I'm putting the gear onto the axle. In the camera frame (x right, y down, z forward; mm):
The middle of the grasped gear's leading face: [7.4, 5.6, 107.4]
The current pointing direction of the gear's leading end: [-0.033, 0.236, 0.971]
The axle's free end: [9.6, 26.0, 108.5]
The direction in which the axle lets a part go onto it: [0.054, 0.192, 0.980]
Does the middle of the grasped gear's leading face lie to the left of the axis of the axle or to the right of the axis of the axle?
Left
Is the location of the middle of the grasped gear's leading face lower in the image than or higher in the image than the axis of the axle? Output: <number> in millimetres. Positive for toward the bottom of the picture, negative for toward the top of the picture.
-20
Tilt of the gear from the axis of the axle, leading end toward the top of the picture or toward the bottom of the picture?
Down
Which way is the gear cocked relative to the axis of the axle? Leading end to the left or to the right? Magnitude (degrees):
Left, 5°
